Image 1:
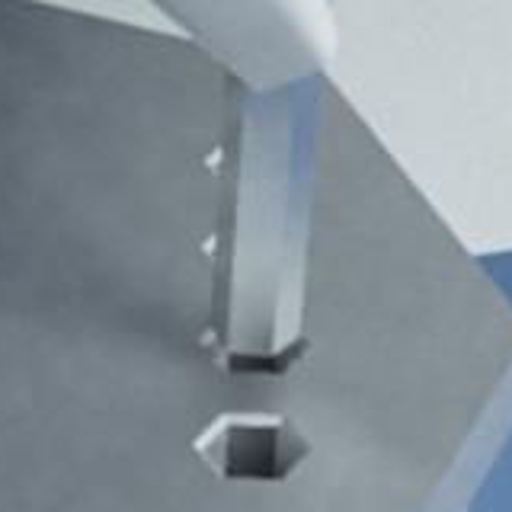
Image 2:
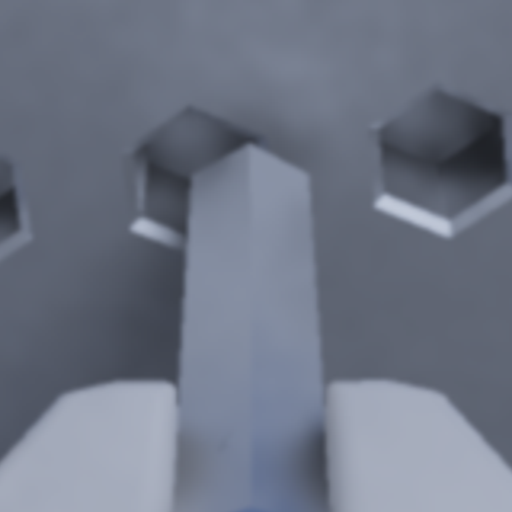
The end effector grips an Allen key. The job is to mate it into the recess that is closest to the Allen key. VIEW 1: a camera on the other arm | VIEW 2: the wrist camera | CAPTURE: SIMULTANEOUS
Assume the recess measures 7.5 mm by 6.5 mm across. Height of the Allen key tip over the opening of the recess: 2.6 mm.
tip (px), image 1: [254, 335]
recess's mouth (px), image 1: [254, 343]
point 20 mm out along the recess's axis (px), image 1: [272, 110]
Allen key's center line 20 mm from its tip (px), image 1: [272, 96]
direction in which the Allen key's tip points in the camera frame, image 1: [0.00, 0.68, 0.74]
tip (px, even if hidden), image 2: [250, 202]
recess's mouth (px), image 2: [198, 183]
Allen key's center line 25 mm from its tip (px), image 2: [251, 460]
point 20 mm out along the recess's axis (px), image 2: [189, 371]
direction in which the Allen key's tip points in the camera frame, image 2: [-0.02, -0.31, 0.95]
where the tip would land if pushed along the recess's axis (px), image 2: [250, 181]
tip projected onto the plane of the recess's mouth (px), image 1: [251, 363]
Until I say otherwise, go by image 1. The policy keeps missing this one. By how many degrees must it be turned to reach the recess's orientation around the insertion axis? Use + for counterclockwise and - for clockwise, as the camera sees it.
6°
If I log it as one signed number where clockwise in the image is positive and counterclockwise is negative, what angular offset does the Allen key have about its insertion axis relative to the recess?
6°
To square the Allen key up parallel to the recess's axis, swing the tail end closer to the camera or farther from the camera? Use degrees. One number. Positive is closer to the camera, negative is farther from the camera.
0
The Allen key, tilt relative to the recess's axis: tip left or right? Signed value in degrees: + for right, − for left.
0
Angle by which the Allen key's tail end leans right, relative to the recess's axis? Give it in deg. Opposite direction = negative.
0
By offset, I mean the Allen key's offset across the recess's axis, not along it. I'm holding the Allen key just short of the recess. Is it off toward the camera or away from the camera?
It's off toward the camera.
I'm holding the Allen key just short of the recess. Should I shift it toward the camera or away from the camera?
I should shift it away from the camera.
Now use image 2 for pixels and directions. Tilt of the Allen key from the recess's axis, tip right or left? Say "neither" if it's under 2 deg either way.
neither
